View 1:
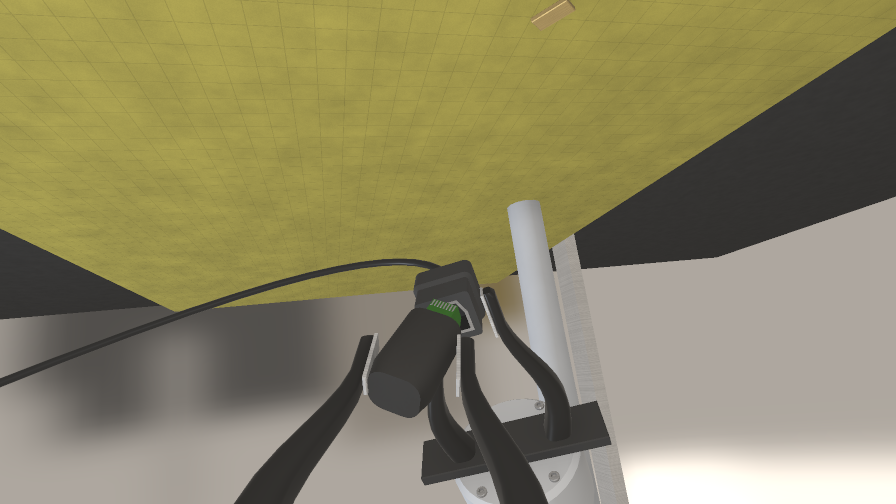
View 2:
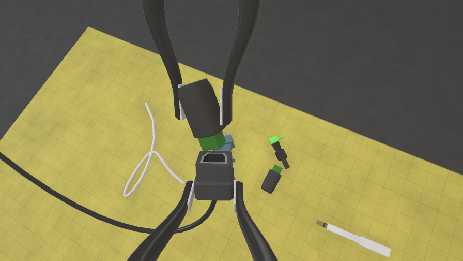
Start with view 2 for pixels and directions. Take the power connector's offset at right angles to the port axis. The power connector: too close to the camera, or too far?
Too far
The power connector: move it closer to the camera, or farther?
Closer
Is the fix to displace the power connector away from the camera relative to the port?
No
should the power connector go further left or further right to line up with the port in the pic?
further left
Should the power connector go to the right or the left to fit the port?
It should go to the left.
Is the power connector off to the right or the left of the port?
It's off to the right.
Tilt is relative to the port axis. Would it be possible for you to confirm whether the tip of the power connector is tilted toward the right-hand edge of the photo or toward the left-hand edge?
It is tilted toward the right-hand edge.
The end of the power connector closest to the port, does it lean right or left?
It leans right.
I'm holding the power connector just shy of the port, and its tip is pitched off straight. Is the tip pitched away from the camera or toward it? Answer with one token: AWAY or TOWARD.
TOWARD
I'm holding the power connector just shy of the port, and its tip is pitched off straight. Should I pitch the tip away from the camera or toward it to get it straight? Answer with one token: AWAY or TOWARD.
AWAY
